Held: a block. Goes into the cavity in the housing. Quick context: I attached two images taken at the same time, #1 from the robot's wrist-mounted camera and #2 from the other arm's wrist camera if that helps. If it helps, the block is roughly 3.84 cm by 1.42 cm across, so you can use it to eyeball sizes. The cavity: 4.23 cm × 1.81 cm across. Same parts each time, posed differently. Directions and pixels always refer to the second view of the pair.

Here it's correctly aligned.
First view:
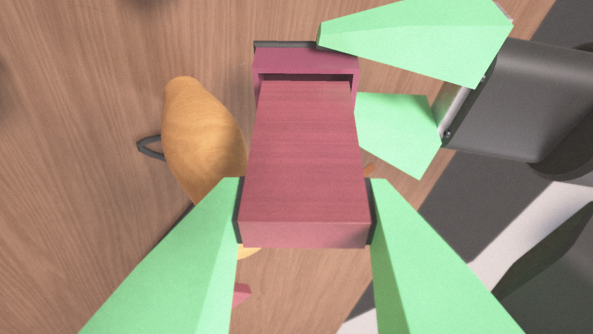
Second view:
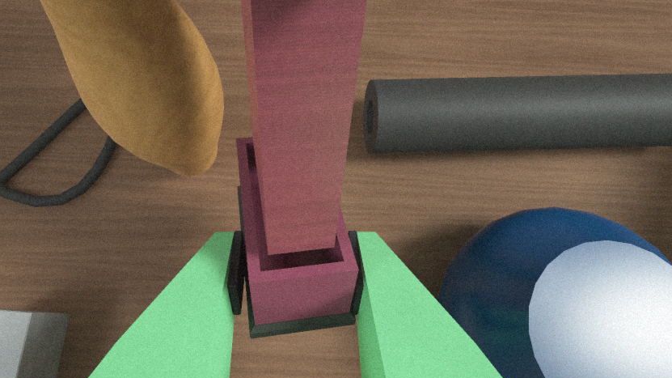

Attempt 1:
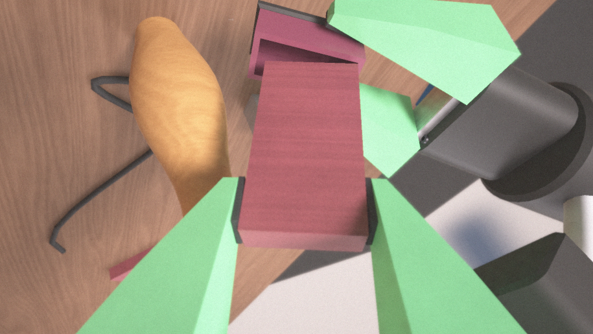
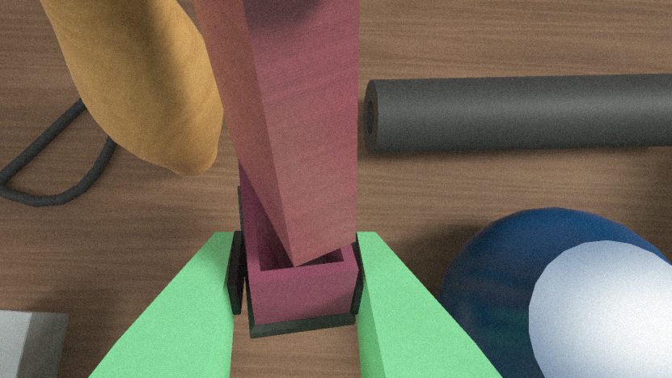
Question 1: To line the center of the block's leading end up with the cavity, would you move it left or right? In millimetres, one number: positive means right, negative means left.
0
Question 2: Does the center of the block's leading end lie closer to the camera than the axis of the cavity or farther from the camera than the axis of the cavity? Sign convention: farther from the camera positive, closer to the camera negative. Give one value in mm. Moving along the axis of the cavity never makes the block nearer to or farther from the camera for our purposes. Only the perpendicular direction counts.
-3
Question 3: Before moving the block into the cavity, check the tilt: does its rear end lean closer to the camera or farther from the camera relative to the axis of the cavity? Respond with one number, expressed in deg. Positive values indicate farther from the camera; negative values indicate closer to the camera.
-1.3
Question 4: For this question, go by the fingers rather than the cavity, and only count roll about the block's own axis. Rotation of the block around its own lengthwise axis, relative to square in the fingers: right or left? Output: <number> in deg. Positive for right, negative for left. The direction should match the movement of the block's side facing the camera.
0.2
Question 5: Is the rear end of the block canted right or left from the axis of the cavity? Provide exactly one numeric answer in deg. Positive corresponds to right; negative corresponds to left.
-6.4
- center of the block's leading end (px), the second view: [289, 194]
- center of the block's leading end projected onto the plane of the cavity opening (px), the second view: [289, 203]
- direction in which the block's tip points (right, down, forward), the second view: [0.10, 0.63, 0.77]

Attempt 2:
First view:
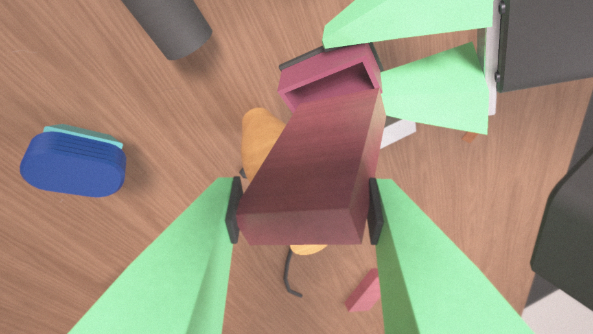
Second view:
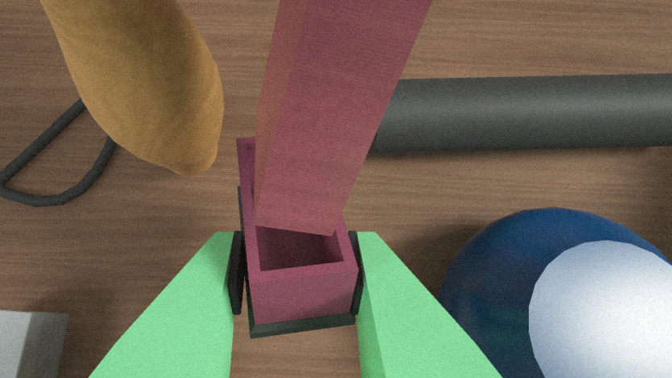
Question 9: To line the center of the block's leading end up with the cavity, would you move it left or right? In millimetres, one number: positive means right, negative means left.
0
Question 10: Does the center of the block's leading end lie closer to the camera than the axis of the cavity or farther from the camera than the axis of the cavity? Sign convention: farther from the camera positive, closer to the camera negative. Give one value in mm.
-7
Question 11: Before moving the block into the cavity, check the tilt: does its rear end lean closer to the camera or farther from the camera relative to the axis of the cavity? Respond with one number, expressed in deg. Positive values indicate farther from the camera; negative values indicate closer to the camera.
7.3
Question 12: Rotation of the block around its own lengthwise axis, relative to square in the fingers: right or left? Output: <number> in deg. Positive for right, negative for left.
20.6
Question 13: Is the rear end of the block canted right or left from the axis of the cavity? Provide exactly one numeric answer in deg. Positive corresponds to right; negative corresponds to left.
13.5
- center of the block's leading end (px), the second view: [288, 166]
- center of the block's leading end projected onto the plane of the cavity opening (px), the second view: [288, 215]
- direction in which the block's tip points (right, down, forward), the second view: [-0.24, 0.73, 0.65]

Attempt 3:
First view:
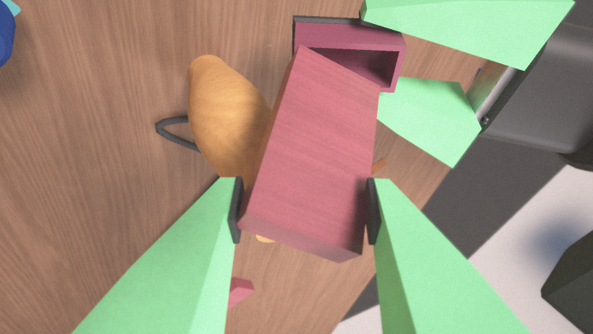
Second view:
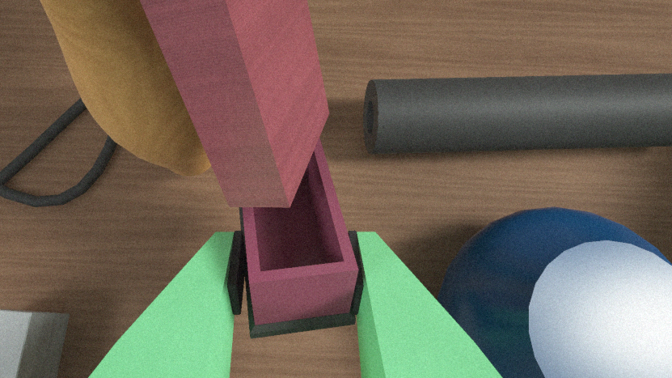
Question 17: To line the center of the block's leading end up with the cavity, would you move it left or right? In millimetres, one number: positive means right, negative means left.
1
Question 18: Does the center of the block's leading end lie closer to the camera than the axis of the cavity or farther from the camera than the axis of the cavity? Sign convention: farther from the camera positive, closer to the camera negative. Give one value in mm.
7
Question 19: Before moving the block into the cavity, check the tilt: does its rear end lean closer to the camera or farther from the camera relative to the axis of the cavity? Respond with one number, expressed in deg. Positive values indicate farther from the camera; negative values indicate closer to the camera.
8.9
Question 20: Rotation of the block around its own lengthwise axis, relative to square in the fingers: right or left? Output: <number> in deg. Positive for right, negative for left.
-24.6
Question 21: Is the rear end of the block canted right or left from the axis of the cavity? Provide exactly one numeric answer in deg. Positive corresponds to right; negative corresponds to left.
-13.4
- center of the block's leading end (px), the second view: [284, 155]
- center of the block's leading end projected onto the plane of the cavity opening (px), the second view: [285, 176]
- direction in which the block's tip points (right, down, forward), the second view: [0.23, 0.74, 0.63]

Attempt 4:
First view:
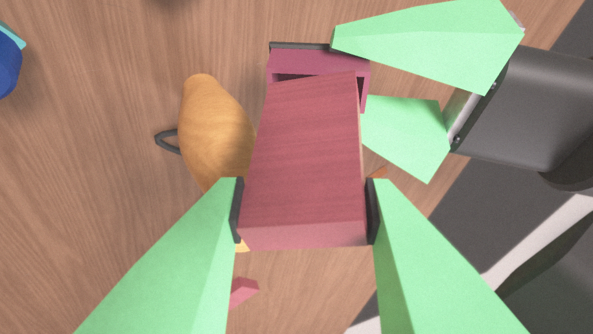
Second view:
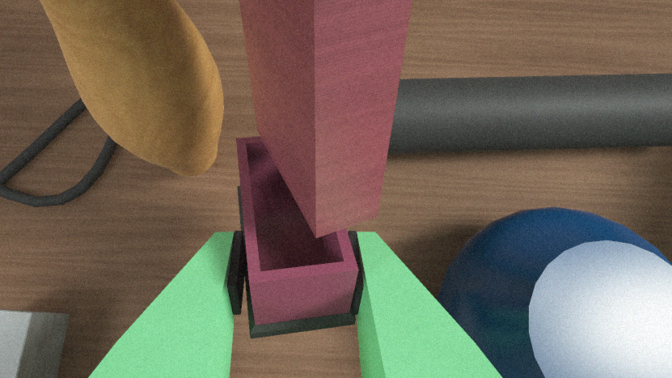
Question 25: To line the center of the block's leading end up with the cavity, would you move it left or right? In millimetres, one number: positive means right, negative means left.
-5
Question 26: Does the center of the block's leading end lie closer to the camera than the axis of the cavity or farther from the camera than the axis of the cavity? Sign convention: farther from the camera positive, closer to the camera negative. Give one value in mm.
2
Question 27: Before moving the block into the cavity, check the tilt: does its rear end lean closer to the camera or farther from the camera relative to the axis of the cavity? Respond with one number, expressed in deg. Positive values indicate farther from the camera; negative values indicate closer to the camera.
-0.4
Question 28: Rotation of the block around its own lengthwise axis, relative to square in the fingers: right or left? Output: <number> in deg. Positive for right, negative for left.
13.5
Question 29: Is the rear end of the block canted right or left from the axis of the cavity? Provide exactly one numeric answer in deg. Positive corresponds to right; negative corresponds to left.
-2.9
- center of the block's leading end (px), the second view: [311, 170]
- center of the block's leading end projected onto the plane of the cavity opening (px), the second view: [310, 189]
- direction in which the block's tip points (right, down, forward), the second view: [0.04, 0.65, 0.76]

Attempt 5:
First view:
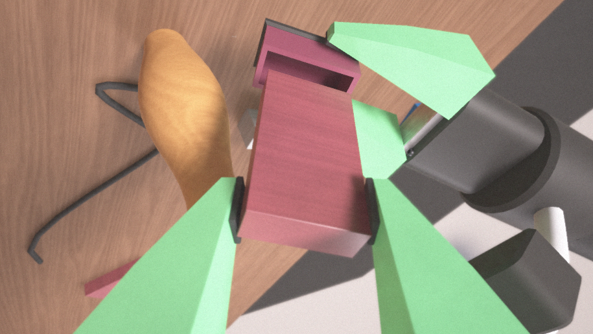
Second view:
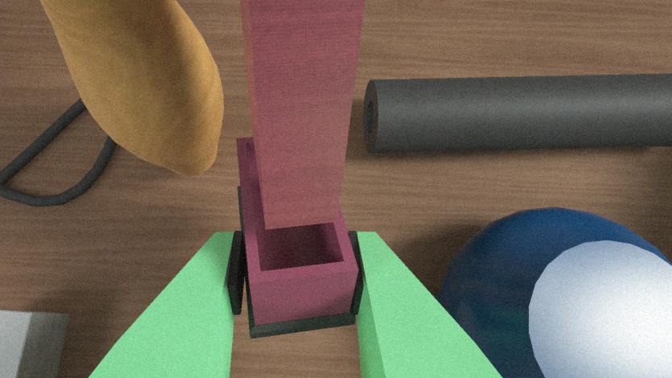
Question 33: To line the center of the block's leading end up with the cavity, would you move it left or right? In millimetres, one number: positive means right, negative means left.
0
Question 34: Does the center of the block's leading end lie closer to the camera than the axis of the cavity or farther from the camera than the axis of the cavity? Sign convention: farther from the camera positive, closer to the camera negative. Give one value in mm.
0
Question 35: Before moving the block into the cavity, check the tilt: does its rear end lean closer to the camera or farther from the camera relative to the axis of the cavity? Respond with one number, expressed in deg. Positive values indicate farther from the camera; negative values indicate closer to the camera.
0.1
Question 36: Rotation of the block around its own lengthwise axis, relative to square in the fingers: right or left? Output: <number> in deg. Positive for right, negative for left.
-18.5
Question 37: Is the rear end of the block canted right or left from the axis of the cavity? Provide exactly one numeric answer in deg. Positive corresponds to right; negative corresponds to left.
-0.1
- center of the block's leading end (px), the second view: [288, 161]
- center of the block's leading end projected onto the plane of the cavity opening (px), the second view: [288, 195]
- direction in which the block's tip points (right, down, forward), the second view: [-0.01, 0.65, 0.76]
